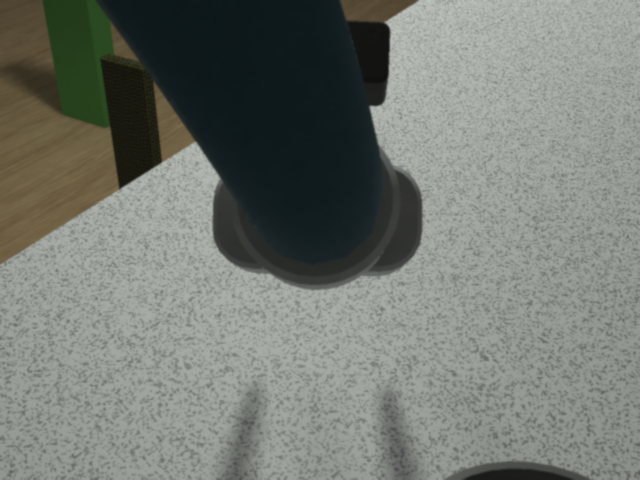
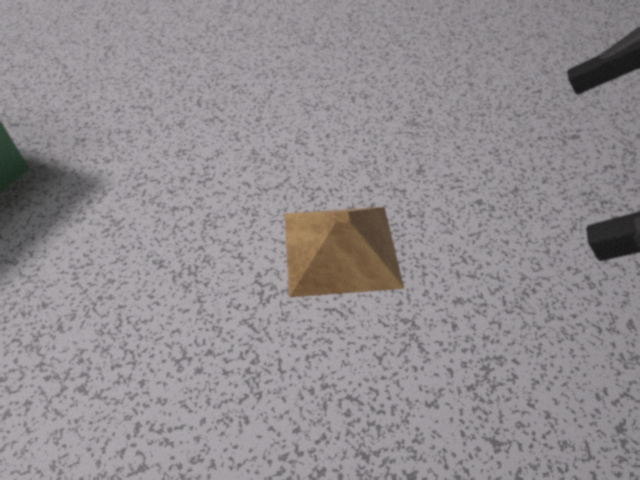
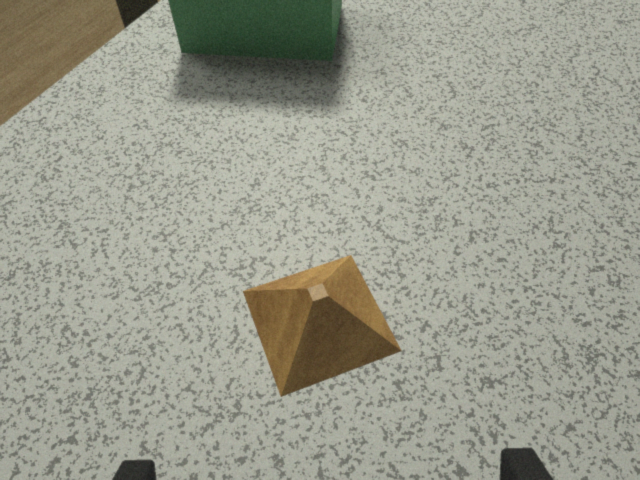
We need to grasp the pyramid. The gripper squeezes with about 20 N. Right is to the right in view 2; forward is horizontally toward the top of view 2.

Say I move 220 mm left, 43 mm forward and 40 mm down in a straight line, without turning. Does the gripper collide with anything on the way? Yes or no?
Yes
